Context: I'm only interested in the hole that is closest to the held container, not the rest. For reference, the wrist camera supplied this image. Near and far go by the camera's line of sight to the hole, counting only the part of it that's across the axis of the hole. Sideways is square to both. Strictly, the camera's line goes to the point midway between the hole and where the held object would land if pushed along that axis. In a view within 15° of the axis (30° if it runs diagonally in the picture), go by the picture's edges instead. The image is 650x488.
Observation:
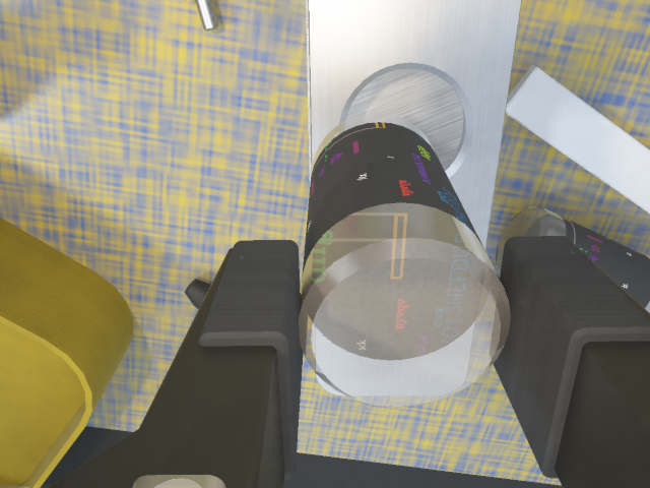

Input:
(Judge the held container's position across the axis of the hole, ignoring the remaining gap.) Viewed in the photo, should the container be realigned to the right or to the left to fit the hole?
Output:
Right
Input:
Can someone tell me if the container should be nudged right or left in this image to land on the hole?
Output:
It should be nudged right.
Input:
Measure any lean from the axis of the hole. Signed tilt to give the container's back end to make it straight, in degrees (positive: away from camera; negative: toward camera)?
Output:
-2°
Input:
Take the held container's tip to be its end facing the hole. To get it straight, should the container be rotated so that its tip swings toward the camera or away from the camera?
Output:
Away from the camera
